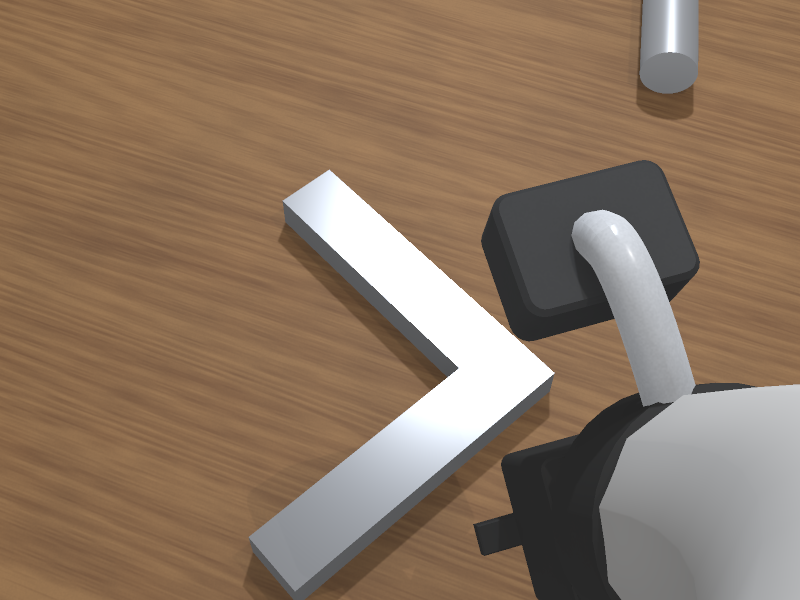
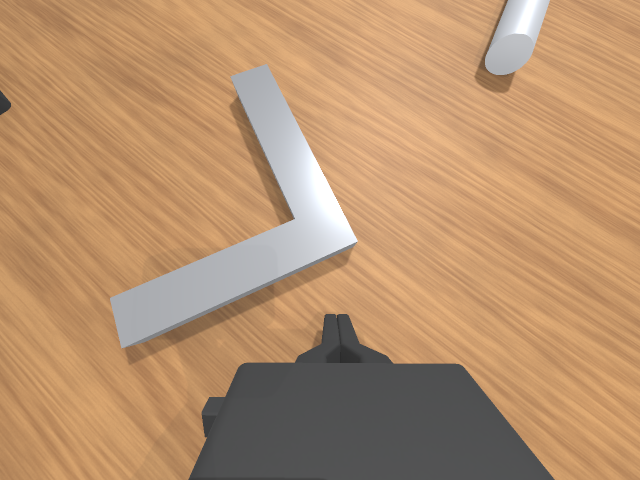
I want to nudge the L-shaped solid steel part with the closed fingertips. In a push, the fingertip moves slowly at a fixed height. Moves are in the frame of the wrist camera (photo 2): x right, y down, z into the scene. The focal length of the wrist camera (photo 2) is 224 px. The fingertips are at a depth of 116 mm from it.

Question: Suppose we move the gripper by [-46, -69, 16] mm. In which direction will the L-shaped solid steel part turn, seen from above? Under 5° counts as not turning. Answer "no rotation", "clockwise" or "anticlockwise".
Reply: no rotation

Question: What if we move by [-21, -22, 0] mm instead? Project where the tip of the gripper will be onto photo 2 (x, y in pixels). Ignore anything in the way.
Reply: [295, 287]
